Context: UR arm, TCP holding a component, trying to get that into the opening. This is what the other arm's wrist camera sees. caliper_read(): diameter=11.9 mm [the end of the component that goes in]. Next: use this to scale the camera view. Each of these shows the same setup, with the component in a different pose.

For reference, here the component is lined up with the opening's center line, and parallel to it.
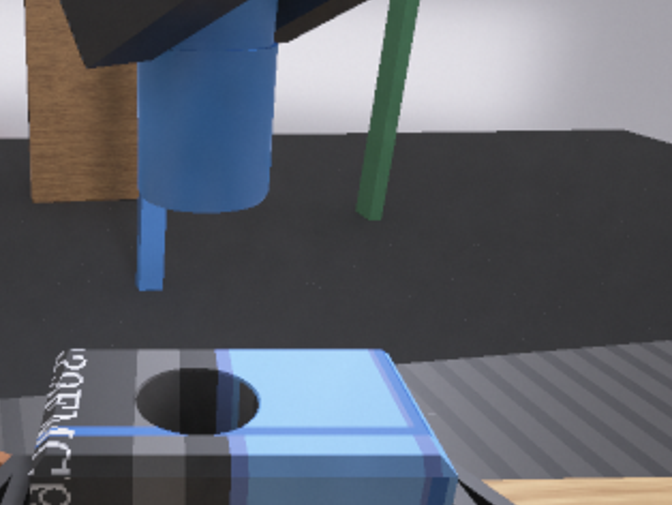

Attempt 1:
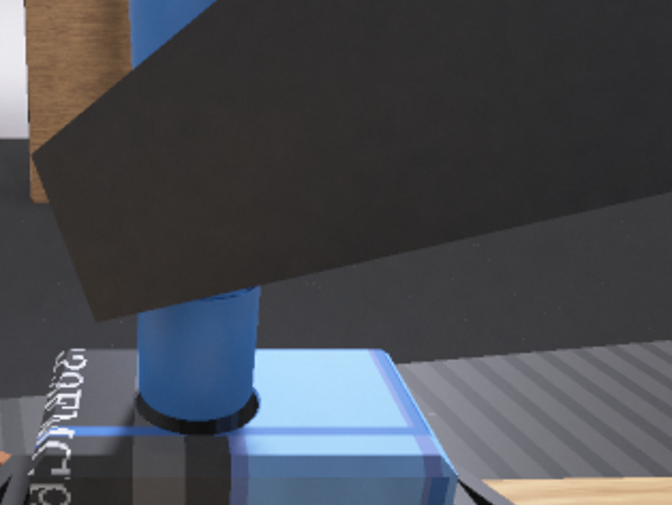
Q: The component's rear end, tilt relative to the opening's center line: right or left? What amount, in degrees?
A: 0°
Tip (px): (195, 390)

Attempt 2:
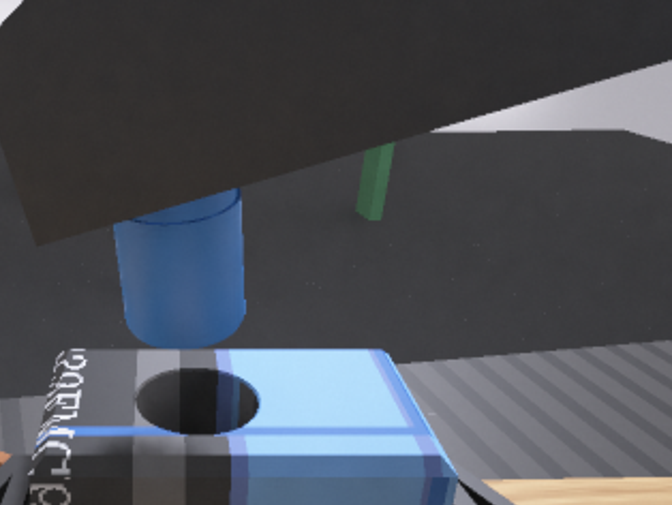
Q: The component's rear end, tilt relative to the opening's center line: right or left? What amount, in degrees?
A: 5° left
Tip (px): (185, 317)

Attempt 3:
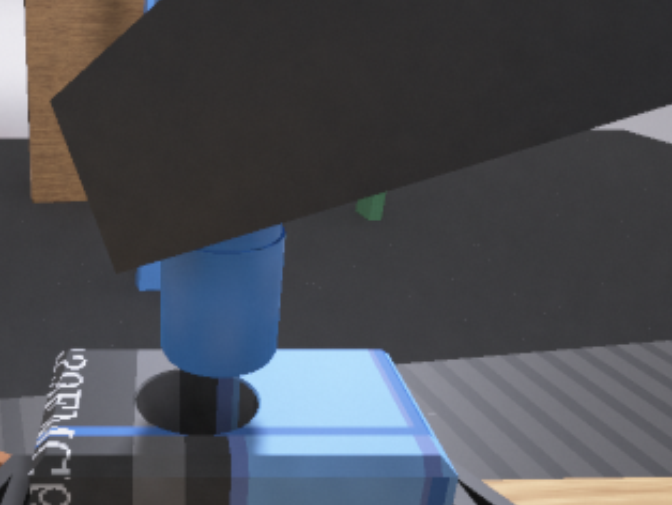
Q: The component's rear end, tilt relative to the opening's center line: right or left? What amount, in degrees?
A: 0°
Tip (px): (218, 348)

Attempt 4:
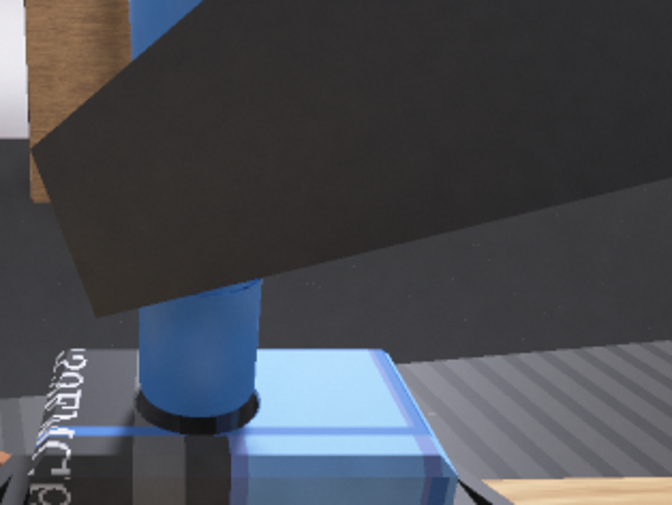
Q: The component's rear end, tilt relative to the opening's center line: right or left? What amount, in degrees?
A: 0°
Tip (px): (196, 387)

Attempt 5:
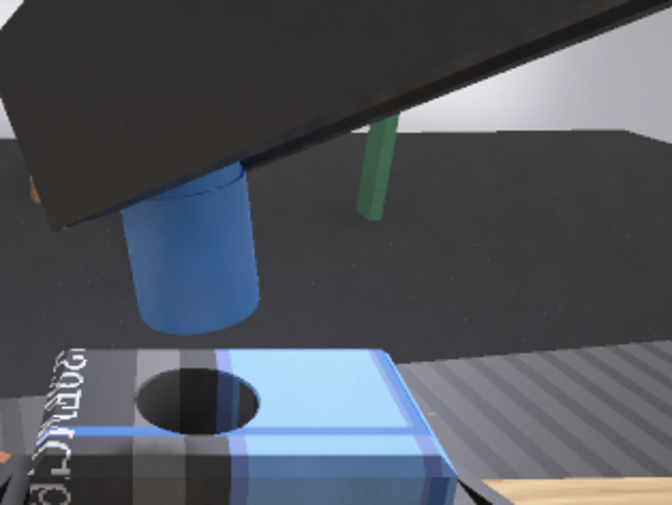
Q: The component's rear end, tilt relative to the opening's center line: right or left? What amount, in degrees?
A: 9° left
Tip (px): (199, 308)

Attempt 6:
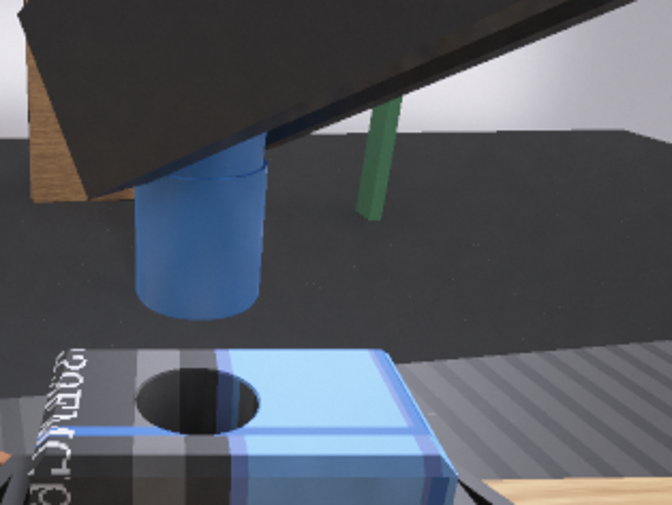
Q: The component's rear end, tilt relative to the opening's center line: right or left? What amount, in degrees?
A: 0°
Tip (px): (197, 294)

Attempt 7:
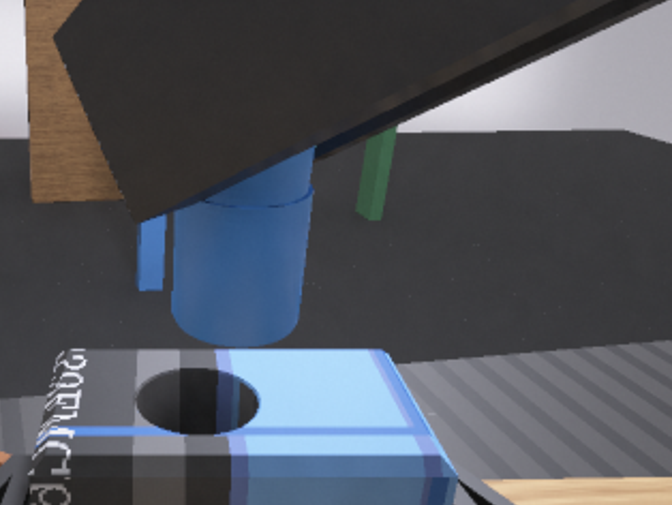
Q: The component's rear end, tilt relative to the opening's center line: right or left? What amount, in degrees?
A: 1° right
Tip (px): (234, 317)
